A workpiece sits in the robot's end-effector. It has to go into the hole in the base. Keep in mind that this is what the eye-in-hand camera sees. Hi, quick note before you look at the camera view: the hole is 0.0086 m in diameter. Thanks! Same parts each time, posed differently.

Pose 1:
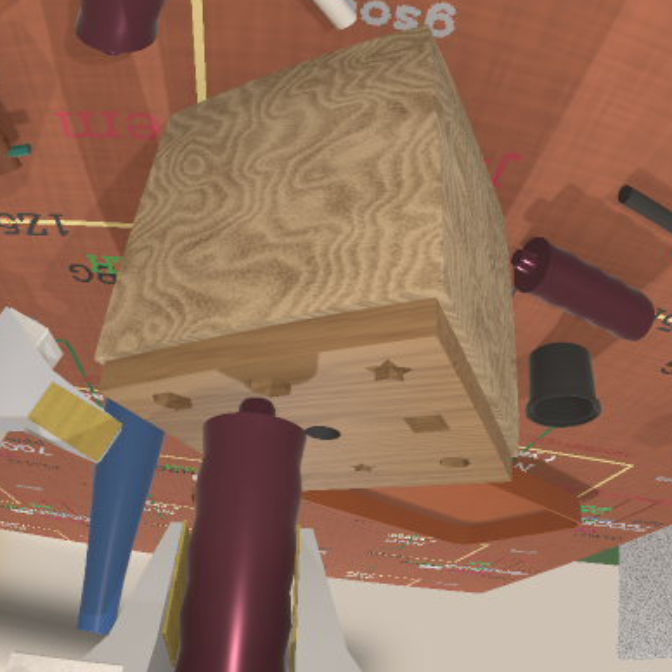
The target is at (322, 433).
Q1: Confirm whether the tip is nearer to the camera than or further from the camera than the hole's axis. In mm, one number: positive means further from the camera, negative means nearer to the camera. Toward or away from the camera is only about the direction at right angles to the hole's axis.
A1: -18.1
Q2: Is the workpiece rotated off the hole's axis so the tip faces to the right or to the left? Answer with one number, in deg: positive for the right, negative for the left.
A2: -2
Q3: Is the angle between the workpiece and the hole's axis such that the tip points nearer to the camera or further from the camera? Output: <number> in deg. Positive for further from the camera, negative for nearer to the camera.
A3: 0

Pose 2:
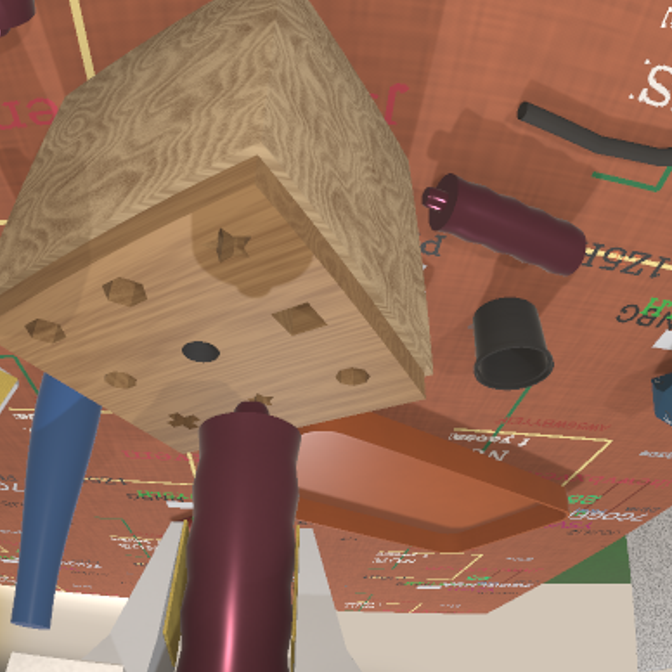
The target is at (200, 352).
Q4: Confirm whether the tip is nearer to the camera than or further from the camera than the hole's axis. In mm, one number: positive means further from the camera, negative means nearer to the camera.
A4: -2.6
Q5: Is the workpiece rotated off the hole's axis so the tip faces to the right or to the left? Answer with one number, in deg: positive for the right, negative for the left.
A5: 0
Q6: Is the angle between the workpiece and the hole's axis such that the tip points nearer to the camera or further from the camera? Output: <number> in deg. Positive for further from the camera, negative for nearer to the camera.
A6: 0

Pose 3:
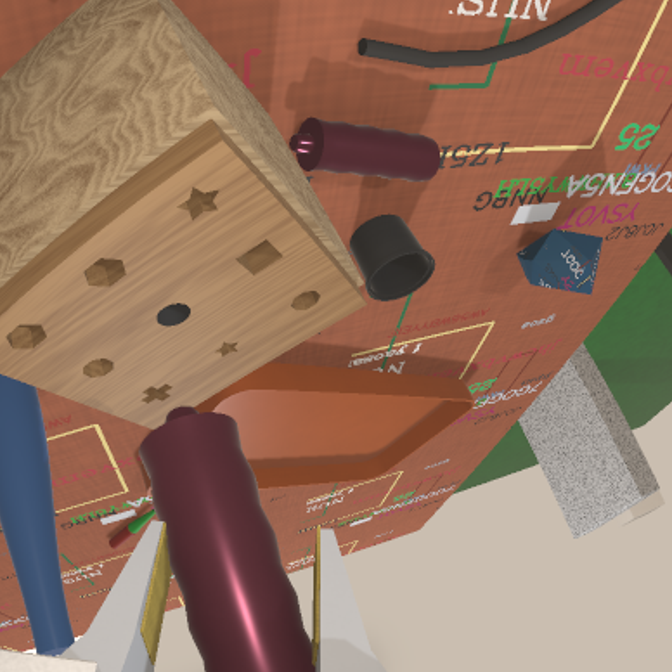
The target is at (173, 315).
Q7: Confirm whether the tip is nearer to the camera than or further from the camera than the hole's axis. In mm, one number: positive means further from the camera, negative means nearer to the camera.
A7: -5.4
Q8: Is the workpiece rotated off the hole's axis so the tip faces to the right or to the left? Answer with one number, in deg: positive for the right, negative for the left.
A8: 0
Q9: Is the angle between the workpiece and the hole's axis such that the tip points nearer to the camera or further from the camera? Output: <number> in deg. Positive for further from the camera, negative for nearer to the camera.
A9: 2

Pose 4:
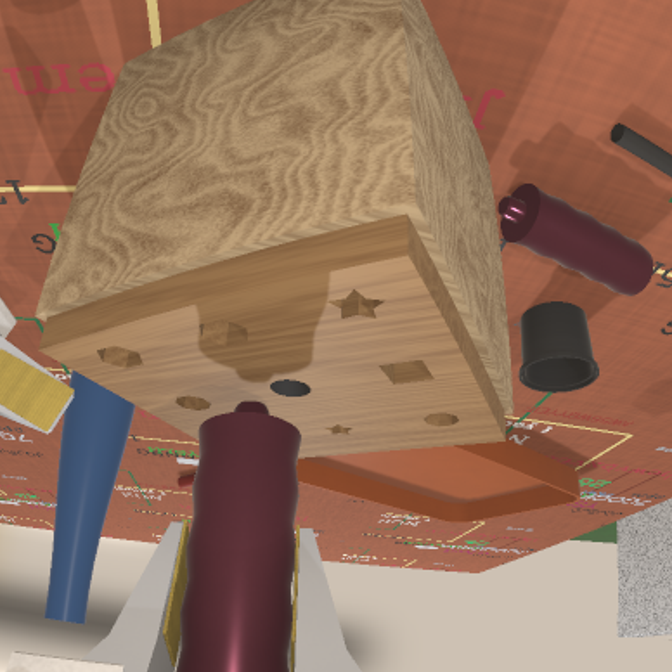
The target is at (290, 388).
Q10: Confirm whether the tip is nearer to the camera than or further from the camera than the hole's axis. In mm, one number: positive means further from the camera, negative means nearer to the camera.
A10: 2.7
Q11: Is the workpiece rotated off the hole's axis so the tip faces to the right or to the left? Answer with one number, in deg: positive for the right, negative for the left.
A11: -2
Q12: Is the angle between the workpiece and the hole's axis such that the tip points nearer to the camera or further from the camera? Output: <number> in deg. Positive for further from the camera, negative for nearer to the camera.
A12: 6

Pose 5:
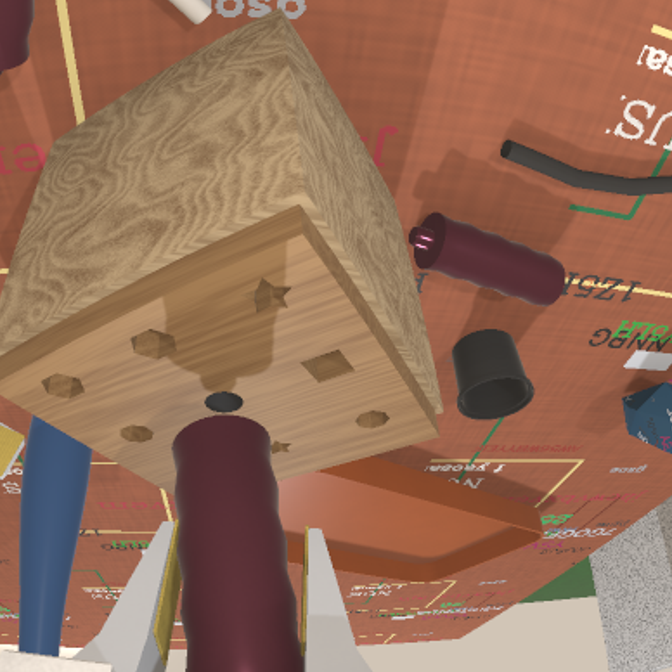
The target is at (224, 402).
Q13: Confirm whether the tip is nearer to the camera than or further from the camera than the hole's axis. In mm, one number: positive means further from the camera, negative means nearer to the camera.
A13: 1.3
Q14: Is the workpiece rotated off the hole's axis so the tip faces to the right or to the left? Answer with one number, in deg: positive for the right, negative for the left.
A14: -5
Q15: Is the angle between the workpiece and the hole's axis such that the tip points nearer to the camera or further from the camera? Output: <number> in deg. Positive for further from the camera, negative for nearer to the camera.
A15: 10

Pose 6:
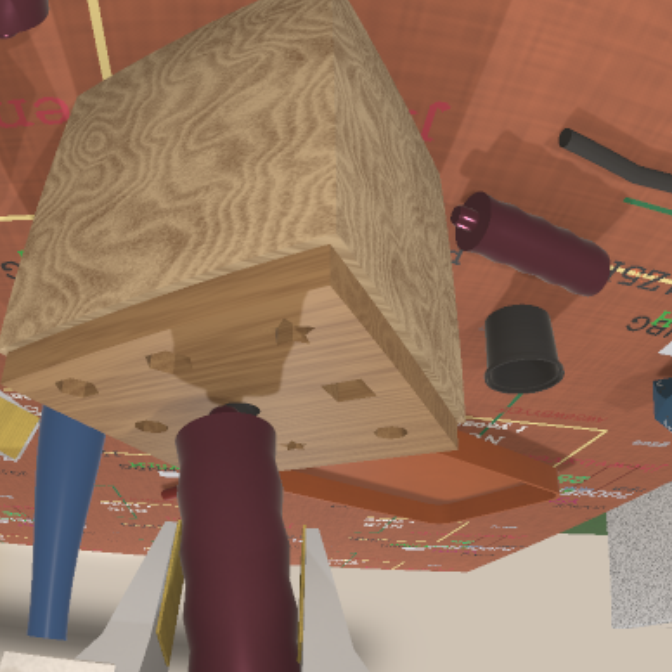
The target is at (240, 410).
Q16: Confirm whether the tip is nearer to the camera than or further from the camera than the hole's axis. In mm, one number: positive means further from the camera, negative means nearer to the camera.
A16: -1.2
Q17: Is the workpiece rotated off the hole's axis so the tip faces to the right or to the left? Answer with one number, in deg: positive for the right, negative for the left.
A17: -8
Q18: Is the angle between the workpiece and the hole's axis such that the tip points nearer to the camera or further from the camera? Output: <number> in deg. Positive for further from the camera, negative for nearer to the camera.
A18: 12

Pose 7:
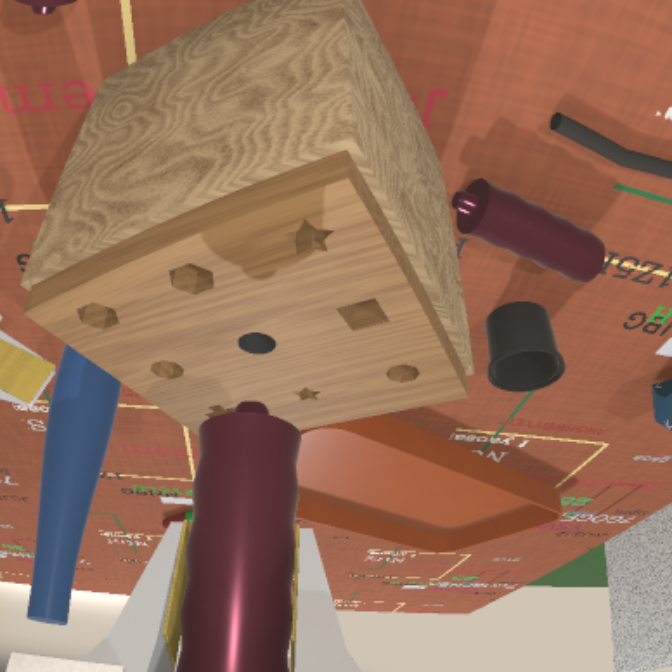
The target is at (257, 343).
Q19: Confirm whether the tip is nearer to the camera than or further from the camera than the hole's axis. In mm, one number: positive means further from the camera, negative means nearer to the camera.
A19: 0.0
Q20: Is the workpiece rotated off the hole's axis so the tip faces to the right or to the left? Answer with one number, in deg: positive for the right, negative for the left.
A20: 0
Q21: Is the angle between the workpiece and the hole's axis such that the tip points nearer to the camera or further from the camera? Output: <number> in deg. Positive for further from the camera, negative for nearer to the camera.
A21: 0

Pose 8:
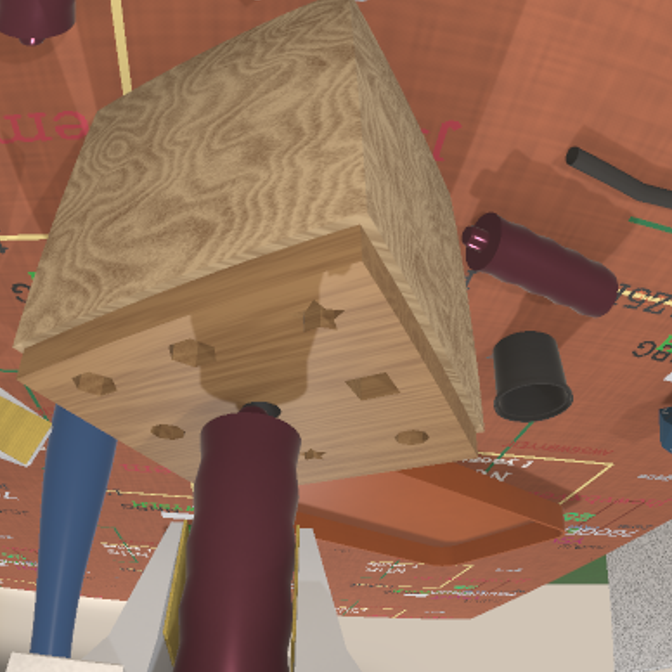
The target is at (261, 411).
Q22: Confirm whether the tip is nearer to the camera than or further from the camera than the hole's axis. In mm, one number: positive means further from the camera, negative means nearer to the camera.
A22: 0.8
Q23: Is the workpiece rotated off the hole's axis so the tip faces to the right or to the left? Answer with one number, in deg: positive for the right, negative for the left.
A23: 1
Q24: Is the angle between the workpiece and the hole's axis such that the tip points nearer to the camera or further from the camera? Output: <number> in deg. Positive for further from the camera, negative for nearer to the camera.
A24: 6
